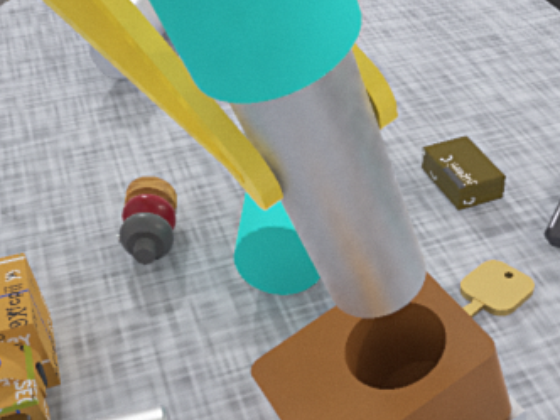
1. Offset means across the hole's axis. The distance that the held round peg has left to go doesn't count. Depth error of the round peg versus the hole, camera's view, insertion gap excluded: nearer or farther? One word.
farther

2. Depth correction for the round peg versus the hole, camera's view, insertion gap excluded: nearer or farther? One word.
nearer

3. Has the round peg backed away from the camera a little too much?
Yes

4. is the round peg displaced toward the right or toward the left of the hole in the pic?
toward the right

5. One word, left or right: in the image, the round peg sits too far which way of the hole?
right

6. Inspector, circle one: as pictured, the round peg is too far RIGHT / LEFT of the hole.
Right
